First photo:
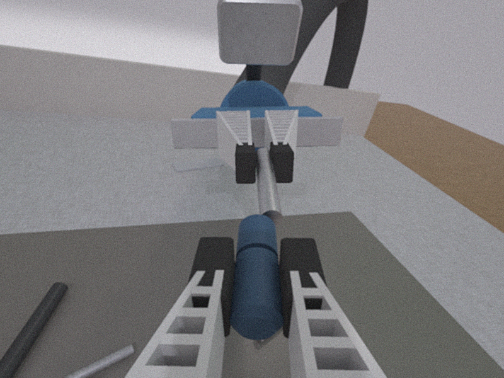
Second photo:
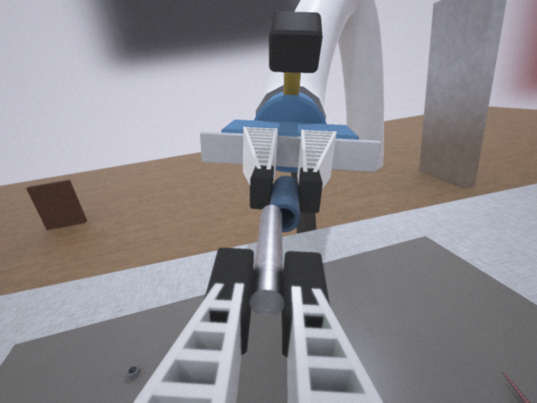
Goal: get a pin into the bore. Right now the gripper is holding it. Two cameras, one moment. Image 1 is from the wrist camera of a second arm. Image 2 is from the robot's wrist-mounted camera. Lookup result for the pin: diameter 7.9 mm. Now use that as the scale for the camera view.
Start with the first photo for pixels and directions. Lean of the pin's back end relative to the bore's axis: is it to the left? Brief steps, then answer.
Tip at (271, 219)
30 mm back along its center line: (265, 175)
If it were straight, that would be at (268, 177)
The difference has a component of 3.1 px to the left
At about 2.29 px/mm, that's 3.1 / 2.29 = 1.4 mm
Its back end leans asin(1.4 / 30) = 3° that way, so its tip points to the right
Answer: yes

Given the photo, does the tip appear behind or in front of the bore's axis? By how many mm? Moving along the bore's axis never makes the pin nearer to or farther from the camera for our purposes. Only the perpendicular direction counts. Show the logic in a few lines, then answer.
The first photo: tip at (271, 219), bore at (257, 228)
The second photo: tip at (271, 214), bore at (283, 218)
Let g be the gap along the axis, d the offset away from the first photo's camera, and s the offset to the right in the first photo
s ≈ 5.0 mm
In the first photo it looks 3.3 mm out along the axis: 0.63 g - 0.77 d + 0.03 s = 3.3
In the second photo it looks -1.4 mm out along the axis: 0.45 g + 0.89 d - 0.04 s = -1.4
Solving: g = 2.1 mm, d = -2.4 mm
Answer: in front, 2.4 mm

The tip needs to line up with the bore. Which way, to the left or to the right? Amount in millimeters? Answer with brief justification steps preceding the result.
Tip at (271, 219), bore at (257, 228)
Gap along the axis ≈ 2.0 mm
Pushed straight in, it lands at (271, 222)
Its miss has a component of 14.6 px to the right
Scale that way ≈ 2.92 px/mm
Offset = 14.6 / 2.92 = 5.0 mm
Answer: left, 5.0 mm

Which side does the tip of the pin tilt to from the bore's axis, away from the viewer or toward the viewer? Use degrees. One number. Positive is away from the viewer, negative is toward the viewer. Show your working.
Tip at (271, 219)
30 mm back along its center line: (265, 175)
If it were straight, that would be at (268, 177)
The difference has a component of 2.3 px toward the viewer
At about 2.01 px/mm, that's 2.3 / 2.01 = 1.1 mm
Its back end leans asin(1.1 / 30) = 2° that way, so its tip points away from the viewer
Answer: 2
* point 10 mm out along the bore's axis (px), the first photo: (257, 211)
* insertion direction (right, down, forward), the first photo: [-0.03, 0.53, -0.84]
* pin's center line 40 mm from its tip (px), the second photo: (268, 277)
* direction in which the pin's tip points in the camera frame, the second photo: [0.03, -0.39, 0.92]
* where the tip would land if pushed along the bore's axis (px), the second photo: (271, 212)
